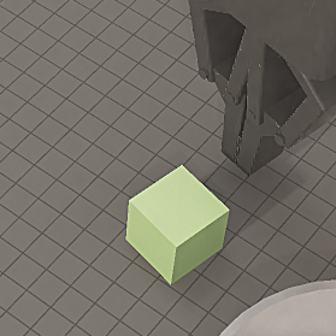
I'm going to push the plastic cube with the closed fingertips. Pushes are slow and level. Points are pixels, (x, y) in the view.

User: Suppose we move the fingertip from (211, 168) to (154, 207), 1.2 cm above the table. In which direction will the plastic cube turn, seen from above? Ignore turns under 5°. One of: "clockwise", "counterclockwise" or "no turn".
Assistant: counterclockwise
